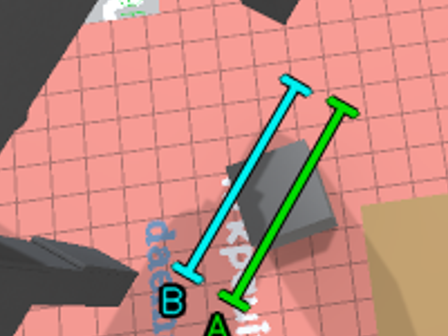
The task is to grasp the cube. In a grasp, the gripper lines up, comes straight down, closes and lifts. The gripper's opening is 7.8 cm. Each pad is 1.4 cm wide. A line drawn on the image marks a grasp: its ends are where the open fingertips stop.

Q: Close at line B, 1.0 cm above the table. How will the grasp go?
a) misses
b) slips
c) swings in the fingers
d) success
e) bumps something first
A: b
